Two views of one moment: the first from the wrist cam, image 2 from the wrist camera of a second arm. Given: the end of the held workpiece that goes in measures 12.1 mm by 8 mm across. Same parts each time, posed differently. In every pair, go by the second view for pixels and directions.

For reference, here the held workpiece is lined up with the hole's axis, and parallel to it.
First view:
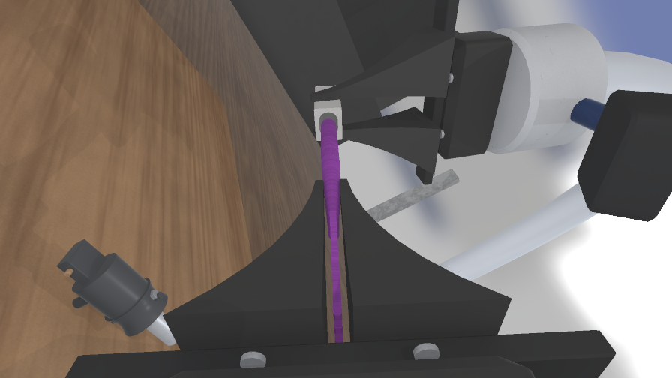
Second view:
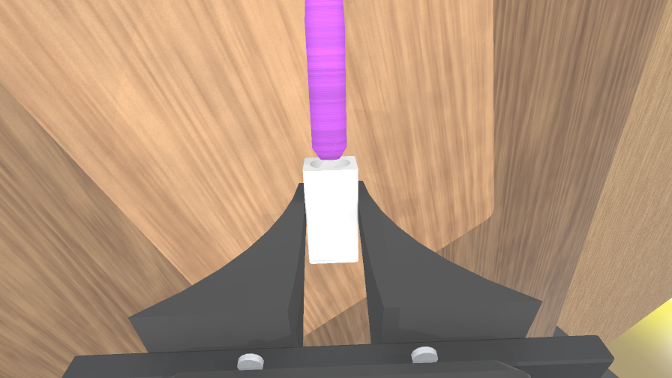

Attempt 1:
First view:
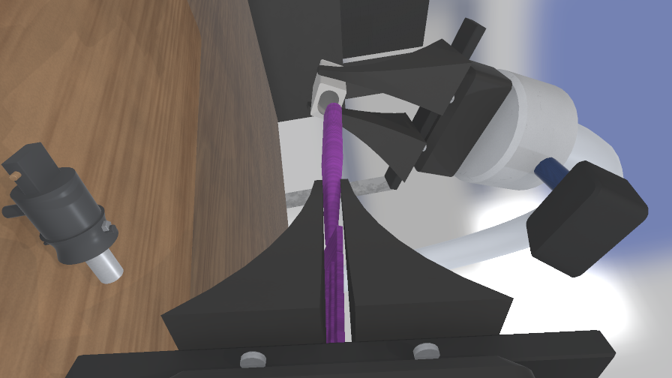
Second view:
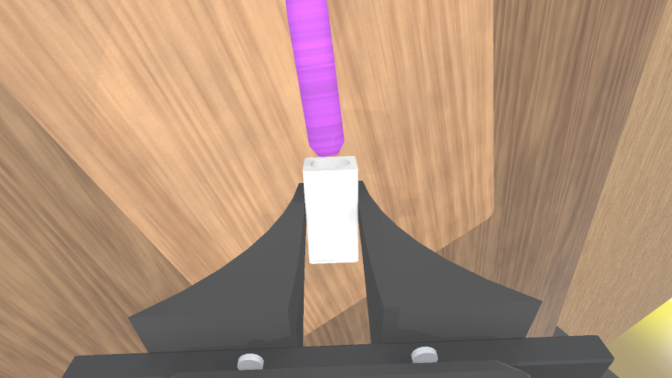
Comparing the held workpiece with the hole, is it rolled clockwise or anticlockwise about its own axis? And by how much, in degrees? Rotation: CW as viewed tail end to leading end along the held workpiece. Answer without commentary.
0°
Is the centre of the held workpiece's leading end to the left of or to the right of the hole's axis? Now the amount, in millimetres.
0.5 mm left
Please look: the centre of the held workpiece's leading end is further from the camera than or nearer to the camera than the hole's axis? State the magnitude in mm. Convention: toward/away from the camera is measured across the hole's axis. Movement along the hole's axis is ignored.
2.6 mm nearer
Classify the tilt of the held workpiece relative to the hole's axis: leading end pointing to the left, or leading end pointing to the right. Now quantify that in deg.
6° right
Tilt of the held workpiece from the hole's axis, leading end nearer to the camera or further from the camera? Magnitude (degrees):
1° further
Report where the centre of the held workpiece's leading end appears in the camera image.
(328, 154)
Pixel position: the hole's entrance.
(330, 163)
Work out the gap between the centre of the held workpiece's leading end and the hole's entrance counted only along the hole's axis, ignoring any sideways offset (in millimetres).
4.3
